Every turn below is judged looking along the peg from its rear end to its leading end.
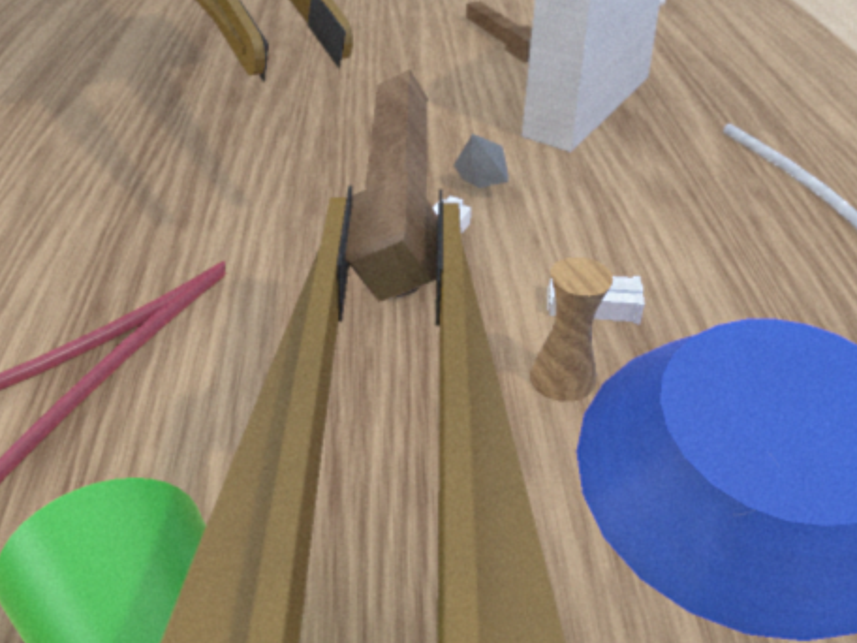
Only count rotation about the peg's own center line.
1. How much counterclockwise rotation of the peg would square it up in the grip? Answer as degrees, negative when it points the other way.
-31
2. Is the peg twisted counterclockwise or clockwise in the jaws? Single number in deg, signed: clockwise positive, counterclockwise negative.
-31
